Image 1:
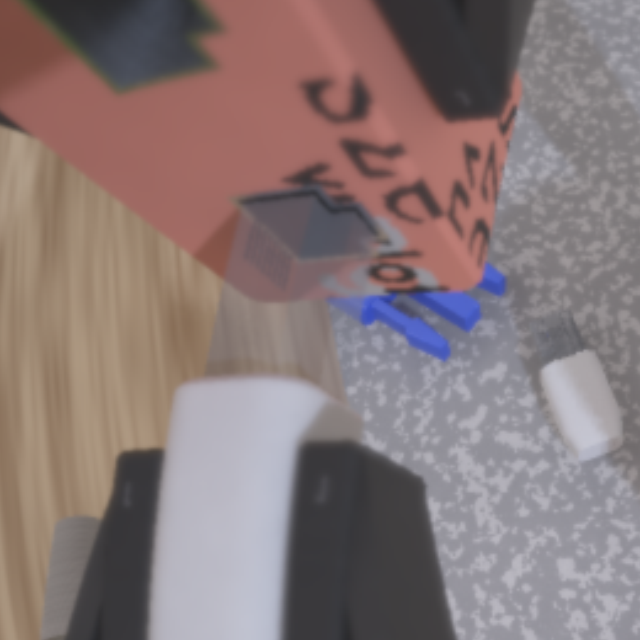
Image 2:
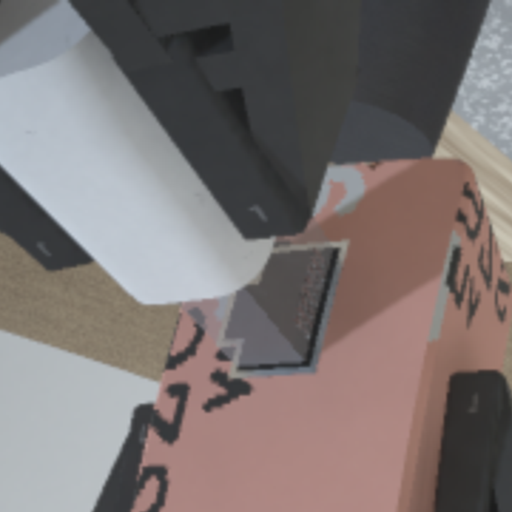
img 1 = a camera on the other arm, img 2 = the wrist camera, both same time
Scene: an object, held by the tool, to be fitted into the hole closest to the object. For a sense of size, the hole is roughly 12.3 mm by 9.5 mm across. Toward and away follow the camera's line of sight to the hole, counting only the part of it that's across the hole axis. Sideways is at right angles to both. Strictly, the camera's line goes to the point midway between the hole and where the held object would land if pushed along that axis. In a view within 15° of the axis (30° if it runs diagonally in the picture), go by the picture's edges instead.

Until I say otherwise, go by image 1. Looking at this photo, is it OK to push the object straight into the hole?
Yes. It's lined up and straight, so push it straight in.
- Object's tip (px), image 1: (308, 228)
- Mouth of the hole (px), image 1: (307, 226)
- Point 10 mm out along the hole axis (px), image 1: (282, 339)
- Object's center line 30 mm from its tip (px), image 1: (252, 593)
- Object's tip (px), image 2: (286, 307)
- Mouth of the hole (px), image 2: (288, 307)
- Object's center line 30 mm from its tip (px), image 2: (130, 99)
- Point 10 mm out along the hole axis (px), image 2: (244, 250)
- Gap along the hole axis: 0.2 mm
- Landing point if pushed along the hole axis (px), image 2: (286, 307)
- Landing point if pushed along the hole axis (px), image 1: (308, 226)
